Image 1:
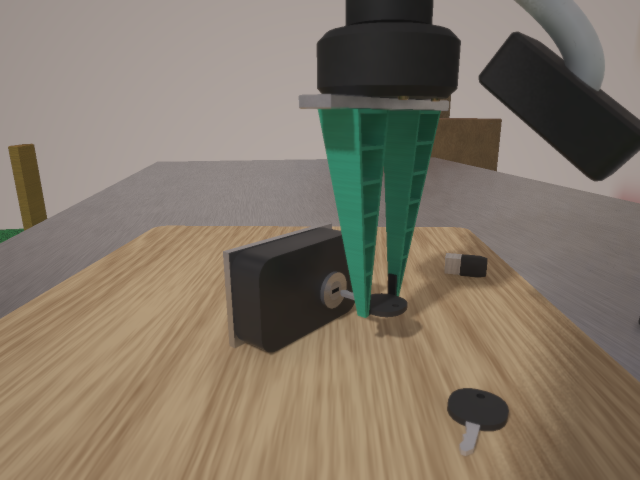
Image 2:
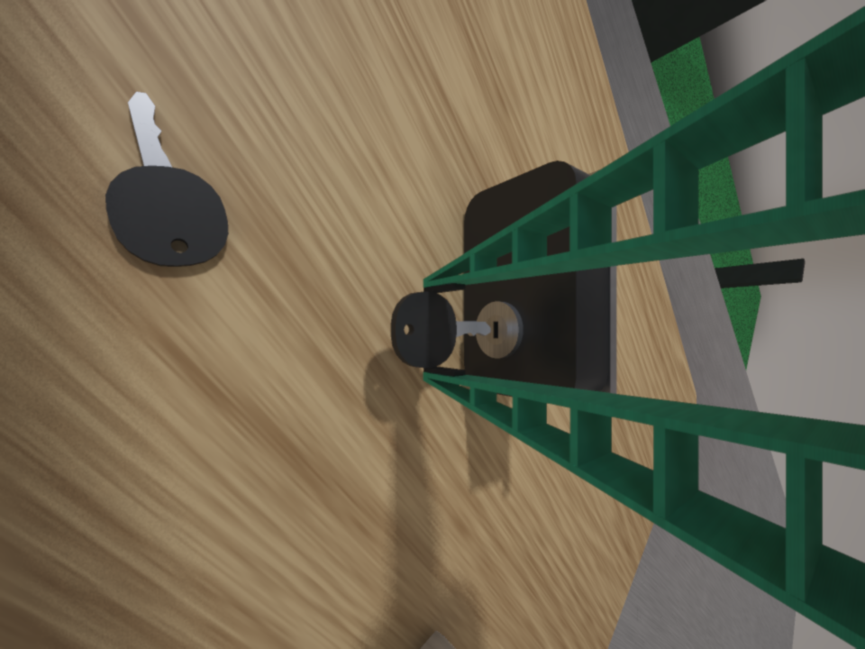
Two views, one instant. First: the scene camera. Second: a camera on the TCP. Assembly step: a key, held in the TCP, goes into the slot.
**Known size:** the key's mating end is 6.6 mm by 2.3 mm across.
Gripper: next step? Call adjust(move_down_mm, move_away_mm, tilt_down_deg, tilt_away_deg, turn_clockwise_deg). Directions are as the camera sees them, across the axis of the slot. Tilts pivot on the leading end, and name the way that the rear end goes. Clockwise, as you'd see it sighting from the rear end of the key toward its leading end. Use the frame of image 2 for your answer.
adjust(0.0, 0.1, 0, 0, 0)
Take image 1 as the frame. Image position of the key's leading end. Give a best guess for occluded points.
x=341, y=291
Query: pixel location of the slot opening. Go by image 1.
x=335, y=290
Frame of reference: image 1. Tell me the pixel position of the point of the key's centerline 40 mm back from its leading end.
x=394, y=307
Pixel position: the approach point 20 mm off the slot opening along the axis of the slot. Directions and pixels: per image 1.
x=360, y=297
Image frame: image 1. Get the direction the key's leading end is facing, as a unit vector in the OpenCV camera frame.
[-0.78, -0.18, 0.60]
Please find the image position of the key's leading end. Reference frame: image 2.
x=488, y=329
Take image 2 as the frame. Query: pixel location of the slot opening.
x=495, y=329
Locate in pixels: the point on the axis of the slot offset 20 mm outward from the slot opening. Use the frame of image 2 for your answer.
x=460, y=329
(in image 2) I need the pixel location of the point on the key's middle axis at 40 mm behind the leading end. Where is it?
x=407, y=329
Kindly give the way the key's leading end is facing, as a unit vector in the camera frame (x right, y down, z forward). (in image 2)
[0.79, 0.00, 0.61]
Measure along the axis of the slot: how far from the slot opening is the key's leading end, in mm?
4.6 mm
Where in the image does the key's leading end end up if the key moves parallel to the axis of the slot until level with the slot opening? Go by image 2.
x=495, y=329
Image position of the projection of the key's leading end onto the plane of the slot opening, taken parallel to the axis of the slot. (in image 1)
x=335, y=290
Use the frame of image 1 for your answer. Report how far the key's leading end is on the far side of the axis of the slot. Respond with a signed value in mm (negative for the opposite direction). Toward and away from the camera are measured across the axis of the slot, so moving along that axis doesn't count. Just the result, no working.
-0.1
